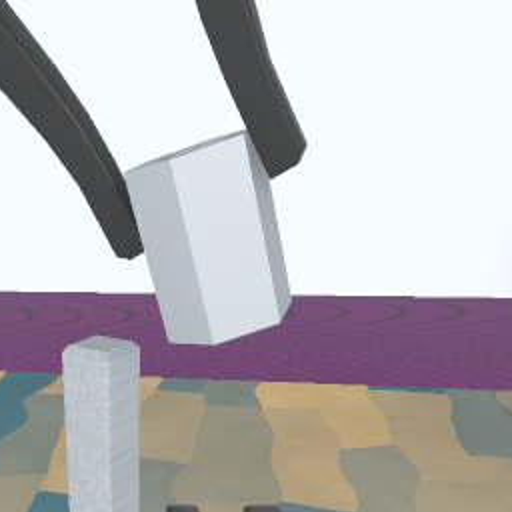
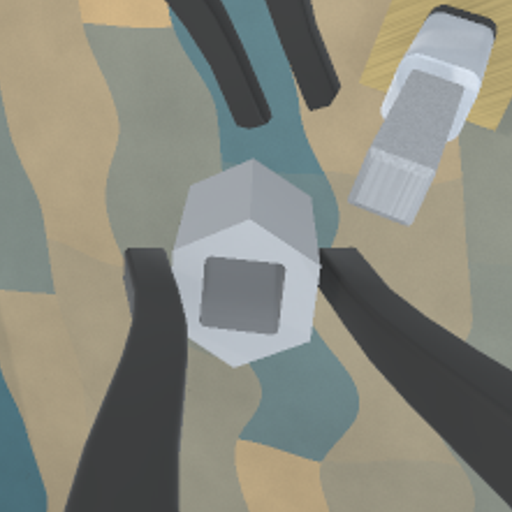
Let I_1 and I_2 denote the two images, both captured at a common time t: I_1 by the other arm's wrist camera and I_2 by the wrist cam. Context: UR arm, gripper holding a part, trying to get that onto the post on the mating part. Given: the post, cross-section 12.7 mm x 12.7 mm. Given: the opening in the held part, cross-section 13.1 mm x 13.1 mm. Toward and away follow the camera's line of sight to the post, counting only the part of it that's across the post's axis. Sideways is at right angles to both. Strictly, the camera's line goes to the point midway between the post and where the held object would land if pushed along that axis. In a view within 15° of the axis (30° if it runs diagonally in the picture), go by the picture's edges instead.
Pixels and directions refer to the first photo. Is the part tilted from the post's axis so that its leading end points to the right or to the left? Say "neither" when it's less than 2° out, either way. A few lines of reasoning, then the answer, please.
Leading end at (230, 322)
30 mm back along its center line: (197, 176)
If it were straight, that would be at (240, 169)
The difference has a component of 42.7 px to the left
At about 5.22 px/mm, that's 42.7 / 5.22 = 8.2 mm
Its back end leans asin(8.2 / 30) = 16° that way, so its leading end points to the right
So: right
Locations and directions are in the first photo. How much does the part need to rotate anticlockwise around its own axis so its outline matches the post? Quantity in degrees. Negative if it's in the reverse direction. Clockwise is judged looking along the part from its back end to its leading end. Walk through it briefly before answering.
Across its leading end, its midline runs from (178, 332) to (286, 312)
Matched to the post, that would run from (183, 328) to (282, 316)
So it's rolled about 13° anticlockwise
So: -13
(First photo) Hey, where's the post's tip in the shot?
(100, 343)
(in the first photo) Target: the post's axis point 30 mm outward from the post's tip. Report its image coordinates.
(97, 194)
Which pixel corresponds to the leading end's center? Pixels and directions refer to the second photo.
(246, 222)
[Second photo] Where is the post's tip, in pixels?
(388, 190)
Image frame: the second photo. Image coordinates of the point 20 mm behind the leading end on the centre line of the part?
(243, 260)
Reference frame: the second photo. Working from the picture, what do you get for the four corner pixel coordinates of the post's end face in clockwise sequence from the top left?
(371, 155), (428, 176), (405, 224), (351, 202)
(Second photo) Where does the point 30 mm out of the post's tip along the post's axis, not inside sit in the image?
(358, 258)
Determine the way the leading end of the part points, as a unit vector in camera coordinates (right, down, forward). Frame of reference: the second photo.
[0.22, -0.34, 0.91]
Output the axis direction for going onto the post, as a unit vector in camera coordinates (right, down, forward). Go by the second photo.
[0.46, -0.39, 0.80]
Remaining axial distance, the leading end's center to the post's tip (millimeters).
3.7 mm
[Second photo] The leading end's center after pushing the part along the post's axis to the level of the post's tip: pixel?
(251, 215)
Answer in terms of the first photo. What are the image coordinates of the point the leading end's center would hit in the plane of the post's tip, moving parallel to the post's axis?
(229, 339)
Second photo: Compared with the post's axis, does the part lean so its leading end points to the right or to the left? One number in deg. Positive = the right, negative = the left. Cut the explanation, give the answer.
-12
